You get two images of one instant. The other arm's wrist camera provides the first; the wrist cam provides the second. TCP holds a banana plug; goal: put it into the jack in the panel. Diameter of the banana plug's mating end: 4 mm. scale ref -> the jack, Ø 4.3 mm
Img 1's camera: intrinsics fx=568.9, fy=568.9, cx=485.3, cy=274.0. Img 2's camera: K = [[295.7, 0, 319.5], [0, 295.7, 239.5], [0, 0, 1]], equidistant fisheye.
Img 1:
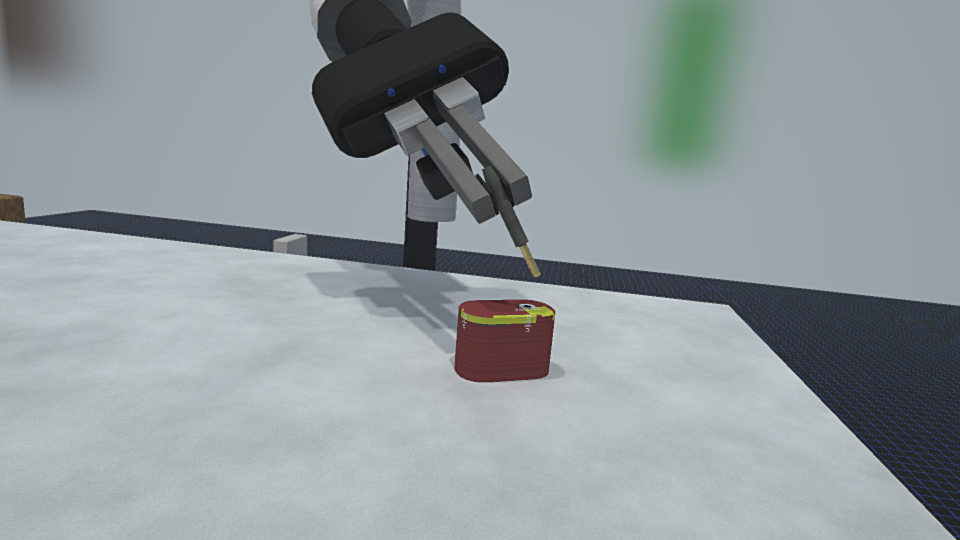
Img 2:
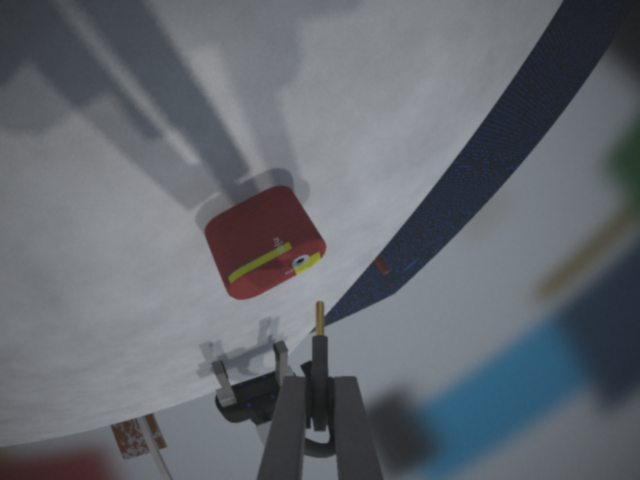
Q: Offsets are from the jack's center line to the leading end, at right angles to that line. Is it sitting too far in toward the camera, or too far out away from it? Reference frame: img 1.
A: Too far in toward the camera

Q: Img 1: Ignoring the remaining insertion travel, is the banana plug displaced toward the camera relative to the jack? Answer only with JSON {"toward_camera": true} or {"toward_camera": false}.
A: {"toward_camera": true}

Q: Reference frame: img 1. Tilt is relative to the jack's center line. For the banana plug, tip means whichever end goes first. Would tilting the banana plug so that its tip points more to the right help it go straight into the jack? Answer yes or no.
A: no

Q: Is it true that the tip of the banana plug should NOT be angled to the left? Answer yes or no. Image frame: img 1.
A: no

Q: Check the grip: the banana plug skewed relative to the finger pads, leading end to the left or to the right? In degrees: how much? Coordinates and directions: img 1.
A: 0°

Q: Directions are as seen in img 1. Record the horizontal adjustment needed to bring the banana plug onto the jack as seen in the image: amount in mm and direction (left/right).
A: 3.5 mm left

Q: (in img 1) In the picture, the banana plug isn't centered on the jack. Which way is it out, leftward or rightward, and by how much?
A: Rightward, 3.5 mm
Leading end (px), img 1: (537, 276)
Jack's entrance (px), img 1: (527, 306)
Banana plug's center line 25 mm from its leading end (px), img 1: (516, 231)
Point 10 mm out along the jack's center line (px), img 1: (529, 288)
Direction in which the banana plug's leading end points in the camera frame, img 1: [0.43, 0.89, 0.16]
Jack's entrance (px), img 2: (300, 260)
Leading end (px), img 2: (320, 301)
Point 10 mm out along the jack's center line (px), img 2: (310, 278)
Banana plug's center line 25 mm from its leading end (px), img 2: (320, 352)
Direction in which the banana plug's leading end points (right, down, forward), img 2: [0.00, -0.79, 0.62]
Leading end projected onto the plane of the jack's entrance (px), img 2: (301, 269)
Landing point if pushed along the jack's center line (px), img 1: (533, 312)

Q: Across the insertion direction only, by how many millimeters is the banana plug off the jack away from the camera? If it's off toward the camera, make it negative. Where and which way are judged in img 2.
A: +10.2 mm

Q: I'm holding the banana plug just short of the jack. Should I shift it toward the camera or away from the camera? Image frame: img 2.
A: I should shift it toward the camera.
